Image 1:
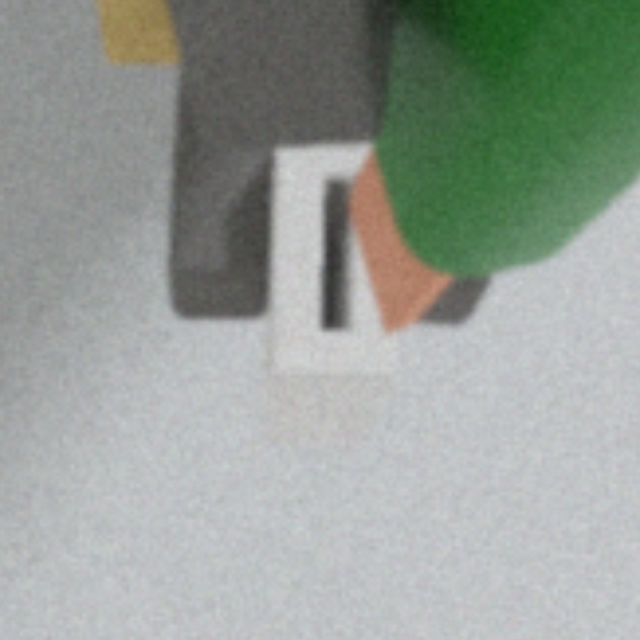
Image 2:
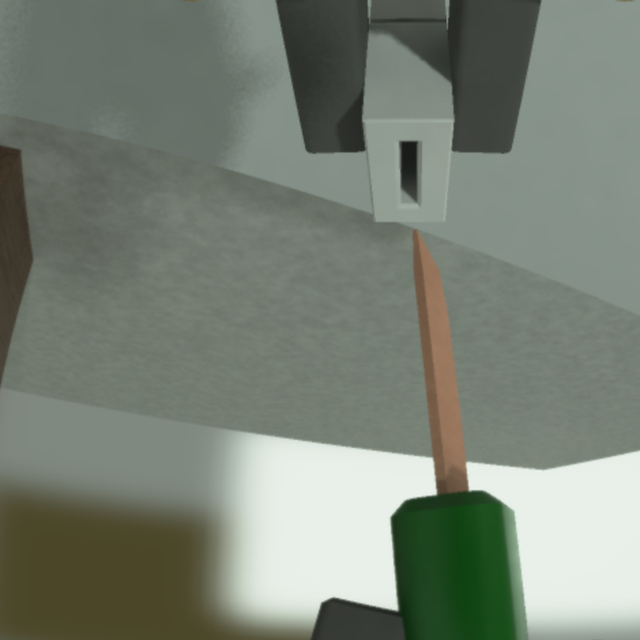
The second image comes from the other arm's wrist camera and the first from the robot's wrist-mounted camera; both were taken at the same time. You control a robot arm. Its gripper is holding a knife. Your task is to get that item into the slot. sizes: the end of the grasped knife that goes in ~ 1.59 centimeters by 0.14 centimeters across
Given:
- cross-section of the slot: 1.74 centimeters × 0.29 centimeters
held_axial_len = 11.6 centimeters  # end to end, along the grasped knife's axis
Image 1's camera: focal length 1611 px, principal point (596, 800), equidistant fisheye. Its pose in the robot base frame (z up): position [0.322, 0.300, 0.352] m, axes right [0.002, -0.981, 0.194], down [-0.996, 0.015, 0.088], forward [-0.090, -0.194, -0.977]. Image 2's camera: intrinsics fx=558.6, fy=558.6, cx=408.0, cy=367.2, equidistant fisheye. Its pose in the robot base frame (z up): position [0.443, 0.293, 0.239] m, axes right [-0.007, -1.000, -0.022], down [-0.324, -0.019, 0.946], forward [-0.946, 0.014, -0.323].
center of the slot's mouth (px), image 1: (335, 253)
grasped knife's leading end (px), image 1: (369, 271)
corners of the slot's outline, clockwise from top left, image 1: (323, 177), (350, 178), (346, 330), (319, 329)
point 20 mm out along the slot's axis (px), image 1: (347, 203)
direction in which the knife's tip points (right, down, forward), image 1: [-0.30, -0.06, 0.95]
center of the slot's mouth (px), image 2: (408, 177)
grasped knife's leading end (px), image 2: (426, 251)
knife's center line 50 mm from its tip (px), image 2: (461, 563)
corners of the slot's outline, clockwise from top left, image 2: (399, 144), (417, 144), (417, 206), (401, 206)
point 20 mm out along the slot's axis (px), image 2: (408, 280)
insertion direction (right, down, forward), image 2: [0.00, -0.95, 0.32]
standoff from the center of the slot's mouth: 12 mm
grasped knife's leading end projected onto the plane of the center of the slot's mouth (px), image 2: (425, 194)
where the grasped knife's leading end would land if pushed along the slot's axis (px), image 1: (361, 296)
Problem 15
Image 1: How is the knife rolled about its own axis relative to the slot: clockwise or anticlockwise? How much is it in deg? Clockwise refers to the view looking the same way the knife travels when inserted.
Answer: anticlockwise, 16.6 deg
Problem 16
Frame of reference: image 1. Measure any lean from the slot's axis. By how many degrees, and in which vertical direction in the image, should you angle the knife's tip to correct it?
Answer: 1.8° up
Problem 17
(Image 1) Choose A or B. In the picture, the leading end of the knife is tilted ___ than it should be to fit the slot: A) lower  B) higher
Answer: A
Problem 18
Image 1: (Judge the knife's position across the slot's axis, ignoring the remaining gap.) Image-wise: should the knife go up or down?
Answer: Up
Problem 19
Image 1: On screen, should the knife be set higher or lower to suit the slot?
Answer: higher
